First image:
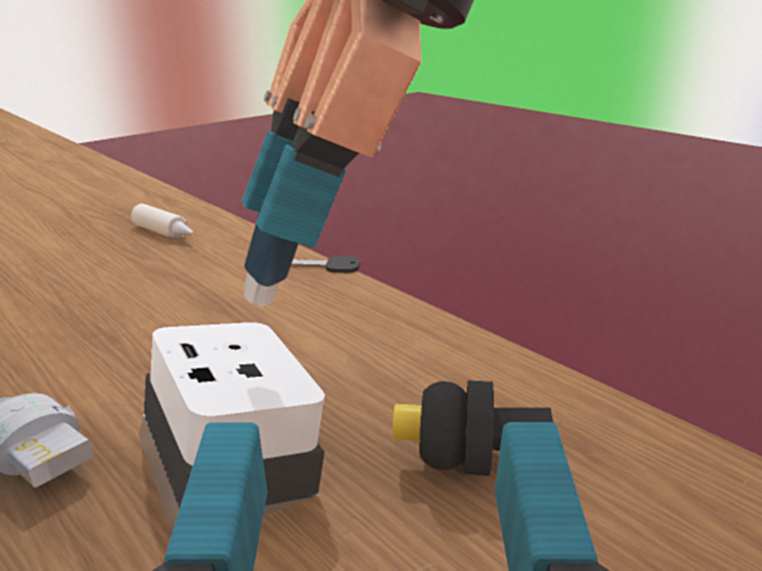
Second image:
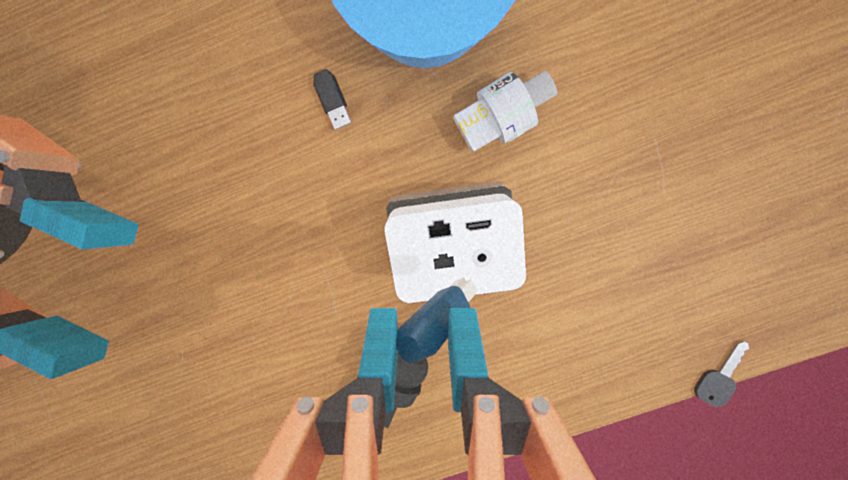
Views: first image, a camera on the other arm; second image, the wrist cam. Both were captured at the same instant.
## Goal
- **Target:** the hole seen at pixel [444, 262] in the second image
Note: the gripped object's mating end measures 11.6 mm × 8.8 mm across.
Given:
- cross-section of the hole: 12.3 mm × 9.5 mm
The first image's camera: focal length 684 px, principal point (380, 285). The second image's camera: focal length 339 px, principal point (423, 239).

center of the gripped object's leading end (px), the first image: (258, 295)
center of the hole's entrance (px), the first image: (250, 370)
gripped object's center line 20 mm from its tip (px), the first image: (268, 262)
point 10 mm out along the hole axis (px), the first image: (253, 348)
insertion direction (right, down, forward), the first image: [-0.16, 0.93, 0.33]
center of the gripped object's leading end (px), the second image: (465, 288)
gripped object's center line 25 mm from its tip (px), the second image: (443, 311)
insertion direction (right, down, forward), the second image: [0.00, -0.30, 0.95]
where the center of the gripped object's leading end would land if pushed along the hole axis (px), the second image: (459, 265)
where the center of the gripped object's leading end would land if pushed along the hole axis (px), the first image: (251, 360)

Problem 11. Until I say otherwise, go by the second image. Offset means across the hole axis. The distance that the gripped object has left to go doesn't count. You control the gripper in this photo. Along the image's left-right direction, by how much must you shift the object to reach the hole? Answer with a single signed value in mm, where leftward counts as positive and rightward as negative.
+8.4 mm

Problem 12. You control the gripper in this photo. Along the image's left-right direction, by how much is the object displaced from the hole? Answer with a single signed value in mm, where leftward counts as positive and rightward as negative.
-8.4 mm

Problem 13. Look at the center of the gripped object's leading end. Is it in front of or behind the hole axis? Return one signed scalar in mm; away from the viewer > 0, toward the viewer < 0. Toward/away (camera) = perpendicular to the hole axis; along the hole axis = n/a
3.6

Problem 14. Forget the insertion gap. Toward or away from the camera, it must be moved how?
Toward the camera

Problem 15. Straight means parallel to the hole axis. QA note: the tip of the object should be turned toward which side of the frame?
Left

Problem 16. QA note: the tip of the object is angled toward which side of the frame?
Right

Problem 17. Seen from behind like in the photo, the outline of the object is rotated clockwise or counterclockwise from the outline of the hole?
counterclockwise
